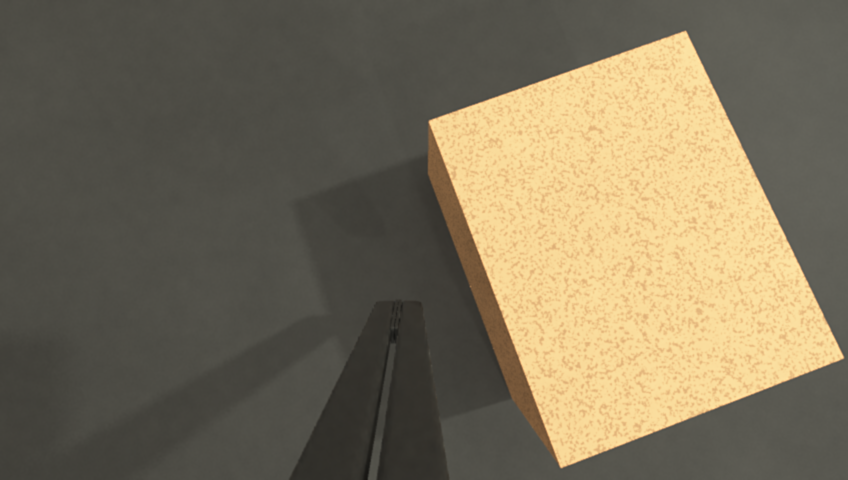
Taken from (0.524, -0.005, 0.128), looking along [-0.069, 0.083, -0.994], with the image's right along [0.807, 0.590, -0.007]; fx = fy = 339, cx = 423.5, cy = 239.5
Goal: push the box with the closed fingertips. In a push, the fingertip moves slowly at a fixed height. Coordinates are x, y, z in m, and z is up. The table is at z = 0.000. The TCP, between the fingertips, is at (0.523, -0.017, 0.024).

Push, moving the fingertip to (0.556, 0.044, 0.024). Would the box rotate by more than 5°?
Yes.
